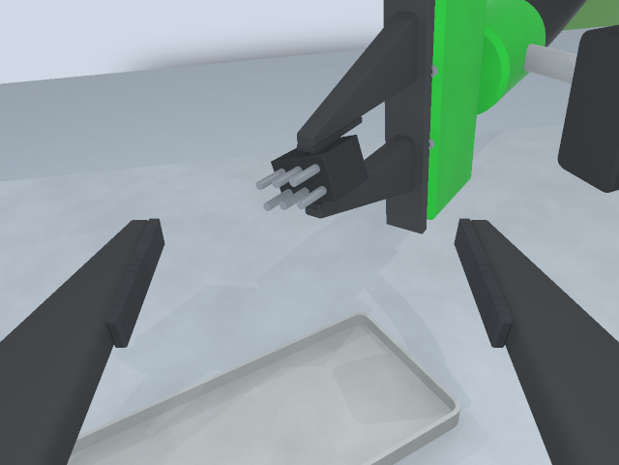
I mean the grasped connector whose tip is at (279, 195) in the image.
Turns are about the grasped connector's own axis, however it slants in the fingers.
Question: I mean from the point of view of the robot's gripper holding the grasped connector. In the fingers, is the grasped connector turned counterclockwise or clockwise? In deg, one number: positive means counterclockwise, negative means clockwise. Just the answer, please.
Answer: -17.4
